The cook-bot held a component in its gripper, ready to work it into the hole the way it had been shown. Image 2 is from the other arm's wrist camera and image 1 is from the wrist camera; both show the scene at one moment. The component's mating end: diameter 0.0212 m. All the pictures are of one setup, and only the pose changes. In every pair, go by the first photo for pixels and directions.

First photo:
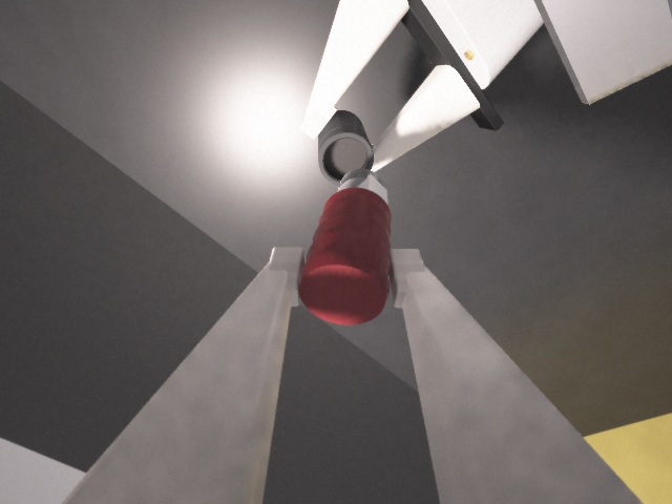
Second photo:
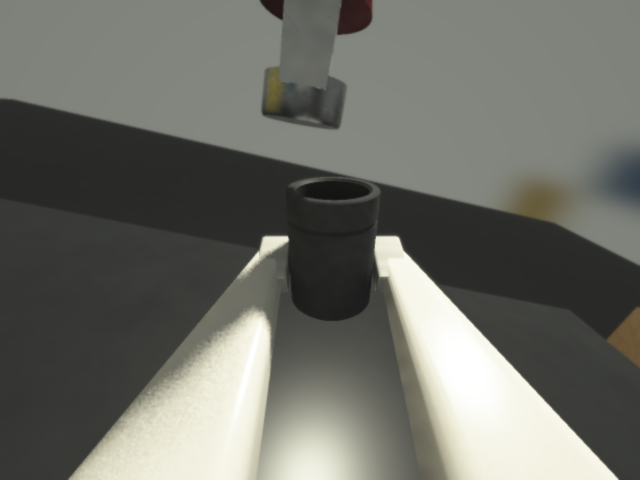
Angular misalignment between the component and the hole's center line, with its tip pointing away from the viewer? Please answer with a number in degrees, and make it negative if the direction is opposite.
3.6
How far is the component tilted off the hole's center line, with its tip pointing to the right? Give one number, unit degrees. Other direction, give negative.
11.5
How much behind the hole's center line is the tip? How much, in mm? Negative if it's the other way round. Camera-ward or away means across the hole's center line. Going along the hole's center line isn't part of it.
8
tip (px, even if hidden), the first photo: [362, 189]

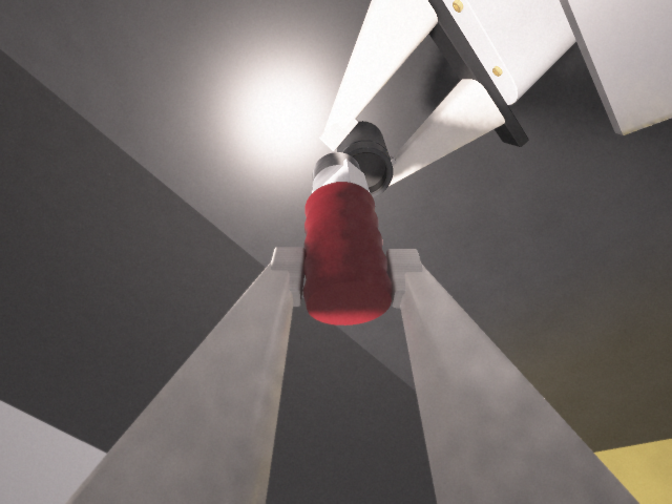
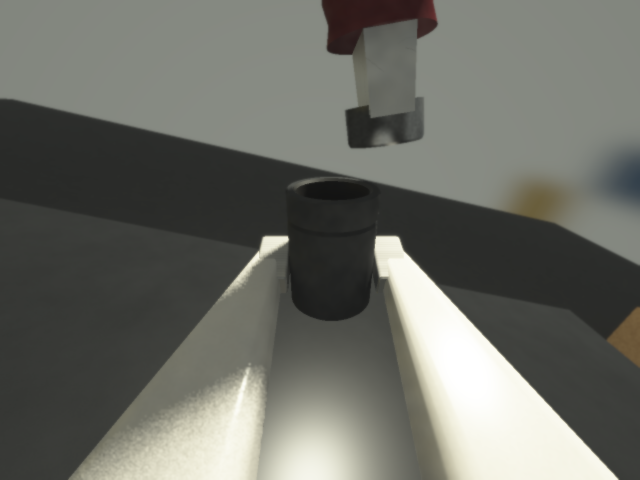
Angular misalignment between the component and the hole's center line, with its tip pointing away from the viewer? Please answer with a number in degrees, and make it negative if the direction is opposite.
-8.8
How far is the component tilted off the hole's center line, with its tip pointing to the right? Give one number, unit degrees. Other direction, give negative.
-2.5
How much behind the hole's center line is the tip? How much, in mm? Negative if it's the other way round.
-9
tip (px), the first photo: [336, 172]
